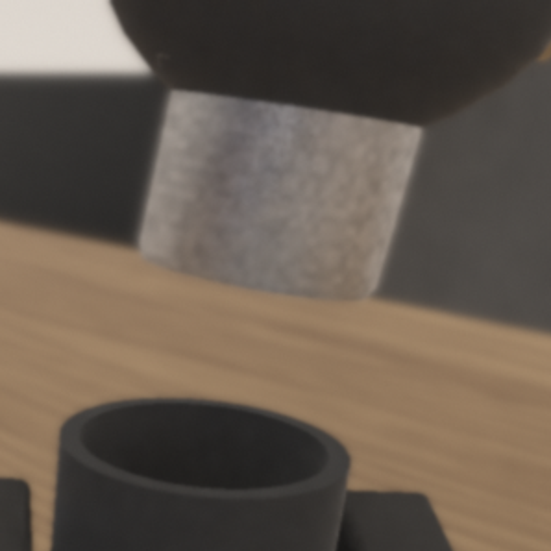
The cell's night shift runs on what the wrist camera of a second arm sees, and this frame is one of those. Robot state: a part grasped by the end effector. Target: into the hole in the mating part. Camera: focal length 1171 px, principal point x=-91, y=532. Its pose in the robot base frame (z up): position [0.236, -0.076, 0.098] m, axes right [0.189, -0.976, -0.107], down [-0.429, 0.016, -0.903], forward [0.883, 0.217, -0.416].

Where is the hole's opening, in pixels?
x=201, y=442
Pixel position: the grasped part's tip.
x=252, y=276
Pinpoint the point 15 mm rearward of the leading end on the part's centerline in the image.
x=309, y=46
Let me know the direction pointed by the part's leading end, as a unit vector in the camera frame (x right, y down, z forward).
[-0.14, 0.92, 0.36]
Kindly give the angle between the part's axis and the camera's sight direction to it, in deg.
83.8 deg
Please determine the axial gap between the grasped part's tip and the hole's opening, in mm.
12.4 mm
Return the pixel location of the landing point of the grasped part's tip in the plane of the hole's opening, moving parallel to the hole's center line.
x=228, y=443
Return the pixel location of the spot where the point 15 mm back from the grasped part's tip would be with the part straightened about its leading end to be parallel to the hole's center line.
x=285, y=43
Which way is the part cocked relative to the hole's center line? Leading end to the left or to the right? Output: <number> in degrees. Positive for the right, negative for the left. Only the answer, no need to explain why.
-6.0
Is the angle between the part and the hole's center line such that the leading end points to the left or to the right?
Left
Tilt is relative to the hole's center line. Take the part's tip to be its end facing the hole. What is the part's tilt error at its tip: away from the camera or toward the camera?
The tip is off by 5.6° toward the camera.
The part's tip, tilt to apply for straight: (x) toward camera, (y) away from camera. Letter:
y
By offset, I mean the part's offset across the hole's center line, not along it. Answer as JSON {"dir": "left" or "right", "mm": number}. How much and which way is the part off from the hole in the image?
{"dir": "right", "mm": 2.0}
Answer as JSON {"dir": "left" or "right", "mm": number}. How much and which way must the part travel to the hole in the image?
{"dir": "left", "mm": 2.0}
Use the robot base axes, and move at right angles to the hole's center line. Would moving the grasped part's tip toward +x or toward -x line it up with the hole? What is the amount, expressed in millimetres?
-x, 0.3 mm
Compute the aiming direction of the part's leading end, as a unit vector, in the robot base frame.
[-0.11, 0.23, -0.97]
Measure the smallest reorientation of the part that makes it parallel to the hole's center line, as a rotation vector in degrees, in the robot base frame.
[-6, -5, 0]
